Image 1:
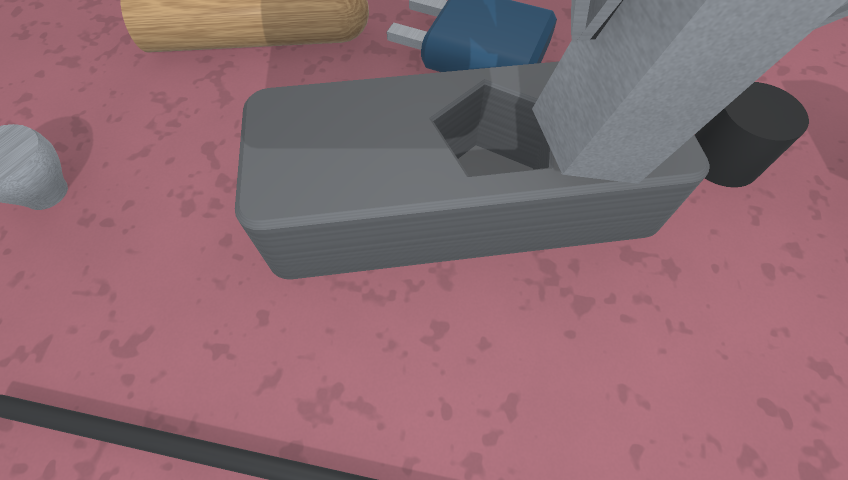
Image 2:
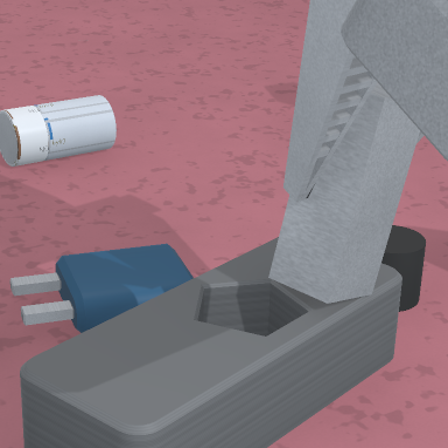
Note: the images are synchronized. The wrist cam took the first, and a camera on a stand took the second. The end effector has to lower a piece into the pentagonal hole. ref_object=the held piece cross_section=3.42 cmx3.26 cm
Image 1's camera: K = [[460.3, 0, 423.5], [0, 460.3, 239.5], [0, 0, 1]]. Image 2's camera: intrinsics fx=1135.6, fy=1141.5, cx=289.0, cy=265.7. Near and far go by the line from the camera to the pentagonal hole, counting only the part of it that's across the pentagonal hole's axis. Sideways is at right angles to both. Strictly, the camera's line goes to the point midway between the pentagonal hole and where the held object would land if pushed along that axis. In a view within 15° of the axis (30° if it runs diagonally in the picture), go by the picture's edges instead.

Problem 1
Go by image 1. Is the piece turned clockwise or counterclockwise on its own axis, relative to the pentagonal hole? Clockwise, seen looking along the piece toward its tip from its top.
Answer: clockwise
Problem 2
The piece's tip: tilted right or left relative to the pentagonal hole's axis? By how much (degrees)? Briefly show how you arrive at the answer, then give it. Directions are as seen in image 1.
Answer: Tip at (593,133)
30 mm back along its center line: (664,47)
If it were straight, that would be at (638,36)
The difference has a component of 27.9 px right
At about 4.89 px/mm, that's 27.9 / 4.89 = 5.7 mm
Its top leans asin(5.7 / 30) = 11° that way, so its tip points left
=> left, 11°
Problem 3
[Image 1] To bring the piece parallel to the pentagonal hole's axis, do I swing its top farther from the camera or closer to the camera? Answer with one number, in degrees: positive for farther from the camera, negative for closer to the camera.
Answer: 1
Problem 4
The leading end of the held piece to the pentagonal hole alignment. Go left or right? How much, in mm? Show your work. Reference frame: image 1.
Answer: Tip at (593,133), pentagonal hole at (497,127)
Gap along the axis ≈ 3.2 mm
Pushed straight in, it lands at (589,141)
Its miss has a component of 91.6 px right
Scale that way ≈ 3.62 px/mm
Offset = 91.6 / 3.62 = 25.3 mm
=> left, 25.3 mm
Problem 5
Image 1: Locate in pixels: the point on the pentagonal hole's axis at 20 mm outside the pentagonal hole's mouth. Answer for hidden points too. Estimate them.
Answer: (509,70)
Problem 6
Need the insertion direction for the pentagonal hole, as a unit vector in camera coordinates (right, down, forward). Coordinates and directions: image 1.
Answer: [0.00, 0.49, 0.87]
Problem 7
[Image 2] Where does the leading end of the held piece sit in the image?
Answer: (317,278)
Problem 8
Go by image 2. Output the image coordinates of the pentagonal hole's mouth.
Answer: (249,305)
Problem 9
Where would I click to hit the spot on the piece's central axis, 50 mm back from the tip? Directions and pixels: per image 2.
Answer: (358,131)
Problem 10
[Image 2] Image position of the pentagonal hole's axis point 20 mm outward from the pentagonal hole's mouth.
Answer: (252,246)
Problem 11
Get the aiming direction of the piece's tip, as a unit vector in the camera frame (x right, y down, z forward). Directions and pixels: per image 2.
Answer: [-0.24, 0.90, 0.38]
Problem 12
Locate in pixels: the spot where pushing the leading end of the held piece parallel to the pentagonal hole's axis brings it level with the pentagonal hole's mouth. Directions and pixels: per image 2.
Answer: (317,287)
